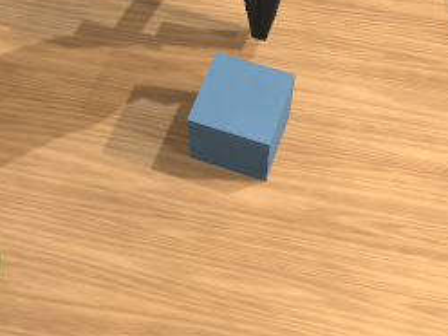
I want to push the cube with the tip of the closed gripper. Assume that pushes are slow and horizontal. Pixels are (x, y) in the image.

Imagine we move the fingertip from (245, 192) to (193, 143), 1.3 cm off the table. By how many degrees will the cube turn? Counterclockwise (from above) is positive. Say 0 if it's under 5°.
-18
